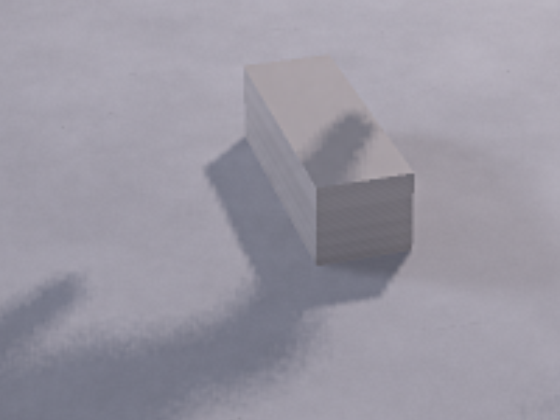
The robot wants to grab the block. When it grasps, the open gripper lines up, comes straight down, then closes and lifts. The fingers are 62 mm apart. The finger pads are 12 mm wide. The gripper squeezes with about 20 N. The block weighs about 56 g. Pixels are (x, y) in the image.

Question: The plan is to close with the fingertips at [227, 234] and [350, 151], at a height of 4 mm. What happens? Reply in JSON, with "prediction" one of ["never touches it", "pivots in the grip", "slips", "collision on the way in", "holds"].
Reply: {"prediction": "collision on the way in"}
